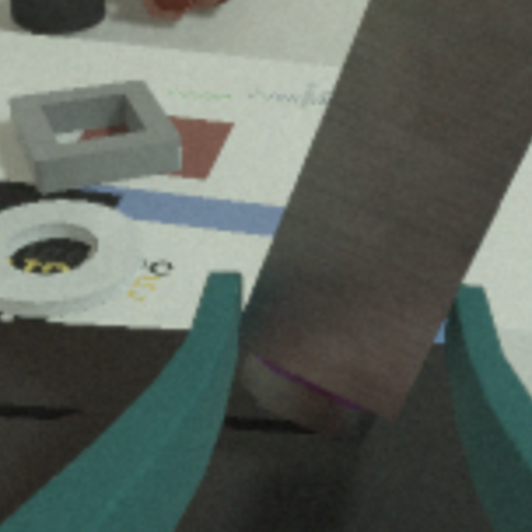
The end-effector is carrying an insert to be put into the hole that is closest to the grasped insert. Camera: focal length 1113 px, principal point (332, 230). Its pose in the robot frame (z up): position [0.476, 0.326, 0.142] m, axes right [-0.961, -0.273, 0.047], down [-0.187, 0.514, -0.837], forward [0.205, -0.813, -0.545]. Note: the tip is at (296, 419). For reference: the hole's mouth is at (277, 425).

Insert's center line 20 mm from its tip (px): (365, 266)
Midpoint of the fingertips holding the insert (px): (344, 307)
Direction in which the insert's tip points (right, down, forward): [-0.36, 0.85, 0.38]
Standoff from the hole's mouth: 4.7 mm
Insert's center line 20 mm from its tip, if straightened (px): (302, 269)
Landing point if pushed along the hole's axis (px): (295, 450)
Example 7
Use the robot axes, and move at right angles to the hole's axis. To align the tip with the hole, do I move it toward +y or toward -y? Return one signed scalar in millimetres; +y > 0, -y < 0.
-3.1
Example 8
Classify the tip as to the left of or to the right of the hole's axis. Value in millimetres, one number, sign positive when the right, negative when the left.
2.1
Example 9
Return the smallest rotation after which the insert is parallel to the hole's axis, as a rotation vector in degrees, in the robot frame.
[-13, 16, 0]
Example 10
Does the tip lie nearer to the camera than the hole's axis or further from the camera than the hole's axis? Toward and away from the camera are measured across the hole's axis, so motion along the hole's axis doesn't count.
Nearer
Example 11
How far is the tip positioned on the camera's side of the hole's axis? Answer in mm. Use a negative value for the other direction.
3.8
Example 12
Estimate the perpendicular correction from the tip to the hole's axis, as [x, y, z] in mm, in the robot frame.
[3.1, -3.1, 0.0]
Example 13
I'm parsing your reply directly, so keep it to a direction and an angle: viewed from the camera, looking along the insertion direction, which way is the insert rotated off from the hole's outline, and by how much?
clockwise 14°
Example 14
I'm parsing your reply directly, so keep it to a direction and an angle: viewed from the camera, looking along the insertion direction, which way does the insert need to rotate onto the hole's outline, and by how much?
counterclockwise 14°
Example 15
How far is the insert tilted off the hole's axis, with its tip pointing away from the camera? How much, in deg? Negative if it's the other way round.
-8
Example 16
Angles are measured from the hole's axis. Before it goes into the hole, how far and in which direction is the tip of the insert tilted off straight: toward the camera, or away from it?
8° toward the camera
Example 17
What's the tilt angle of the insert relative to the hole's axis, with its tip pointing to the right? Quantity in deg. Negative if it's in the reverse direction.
-19
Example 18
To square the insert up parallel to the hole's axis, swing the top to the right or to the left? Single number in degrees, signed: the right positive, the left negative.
-19
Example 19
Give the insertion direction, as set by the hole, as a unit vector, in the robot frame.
[0.00, 0.00, -1.00]
